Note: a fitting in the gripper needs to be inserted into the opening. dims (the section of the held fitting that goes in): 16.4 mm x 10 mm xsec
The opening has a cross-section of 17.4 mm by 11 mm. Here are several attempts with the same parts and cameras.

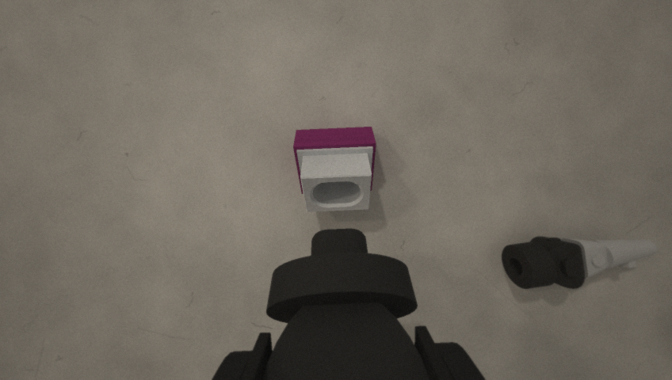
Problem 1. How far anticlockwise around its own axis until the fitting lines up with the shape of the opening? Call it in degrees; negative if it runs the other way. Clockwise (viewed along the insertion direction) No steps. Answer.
0

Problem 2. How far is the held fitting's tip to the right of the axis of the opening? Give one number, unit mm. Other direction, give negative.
0.0

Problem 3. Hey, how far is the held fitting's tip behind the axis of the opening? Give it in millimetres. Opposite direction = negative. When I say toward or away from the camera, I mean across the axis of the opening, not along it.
0.0

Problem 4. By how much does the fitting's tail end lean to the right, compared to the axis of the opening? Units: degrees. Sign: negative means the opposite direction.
0

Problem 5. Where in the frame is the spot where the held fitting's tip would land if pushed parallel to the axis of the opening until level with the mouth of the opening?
[336, 195]

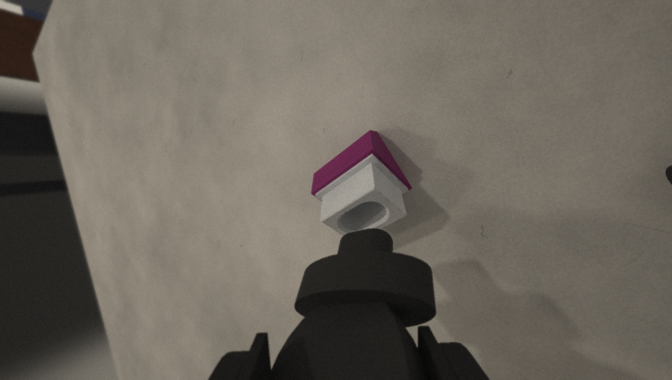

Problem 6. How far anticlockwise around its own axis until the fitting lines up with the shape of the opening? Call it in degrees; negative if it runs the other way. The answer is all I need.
13

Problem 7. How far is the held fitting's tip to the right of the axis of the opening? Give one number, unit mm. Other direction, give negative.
0.6

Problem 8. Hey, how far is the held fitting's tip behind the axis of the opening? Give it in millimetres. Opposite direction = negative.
-2.8

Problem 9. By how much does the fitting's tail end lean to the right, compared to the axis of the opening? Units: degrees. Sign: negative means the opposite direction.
-9

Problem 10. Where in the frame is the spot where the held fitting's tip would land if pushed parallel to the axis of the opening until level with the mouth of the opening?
[364, 213]

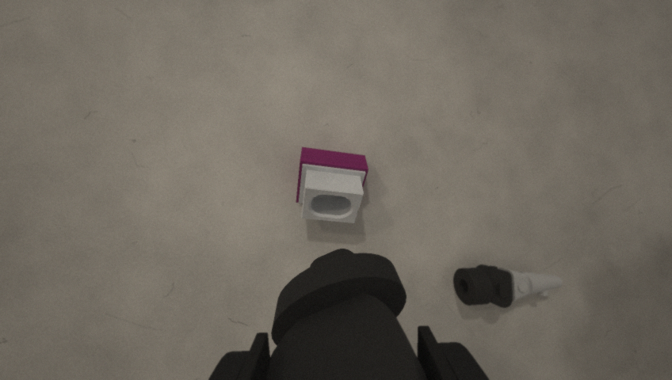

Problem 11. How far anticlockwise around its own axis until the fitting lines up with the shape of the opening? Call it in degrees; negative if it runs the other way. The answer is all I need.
-34

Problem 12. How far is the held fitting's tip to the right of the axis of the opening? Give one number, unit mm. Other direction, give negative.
0.0

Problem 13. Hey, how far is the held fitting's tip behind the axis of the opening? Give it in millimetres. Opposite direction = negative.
0.0

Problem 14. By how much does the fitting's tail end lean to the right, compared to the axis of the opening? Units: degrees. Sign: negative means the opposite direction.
2

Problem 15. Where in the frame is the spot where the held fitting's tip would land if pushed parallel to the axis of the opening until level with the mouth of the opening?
[331, 207]

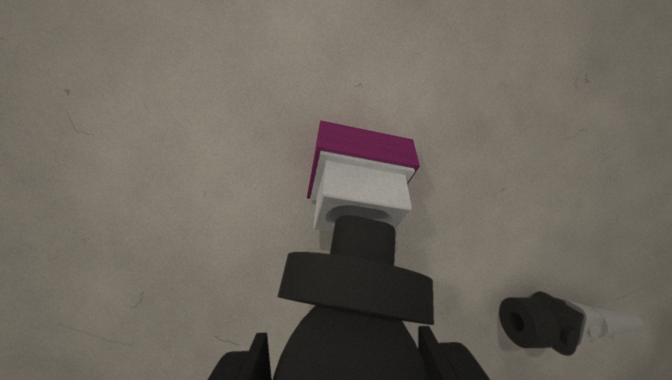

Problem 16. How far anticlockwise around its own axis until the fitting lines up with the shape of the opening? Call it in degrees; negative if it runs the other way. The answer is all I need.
1

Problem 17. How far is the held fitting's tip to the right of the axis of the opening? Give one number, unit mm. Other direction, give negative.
1.7

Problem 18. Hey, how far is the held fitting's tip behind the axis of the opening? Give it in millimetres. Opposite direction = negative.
-2.6

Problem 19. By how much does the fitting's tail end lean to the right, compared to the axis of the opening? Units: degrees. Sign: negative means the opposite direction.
-8

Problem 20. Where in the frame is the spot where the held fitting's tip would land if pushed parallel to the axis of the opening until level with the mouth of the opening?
[364, 215]

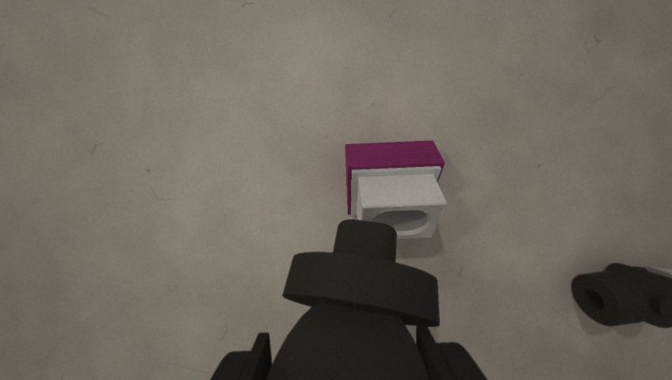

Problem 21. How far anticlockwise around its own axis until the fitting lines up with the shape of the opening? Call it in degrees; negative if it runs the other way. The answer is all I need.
0

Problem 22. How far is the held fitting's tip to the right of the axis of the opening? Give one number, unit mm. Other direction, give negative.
-9.6

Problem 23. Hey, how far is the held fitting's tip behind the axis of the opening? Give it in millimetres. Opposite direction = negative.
-7.6

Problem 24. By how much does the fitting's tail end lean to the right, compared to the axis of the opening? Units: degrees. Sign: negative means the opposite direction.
-14

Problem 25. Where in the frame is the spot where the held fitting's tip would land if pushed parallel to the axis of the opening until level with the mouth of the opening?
[365, 214]
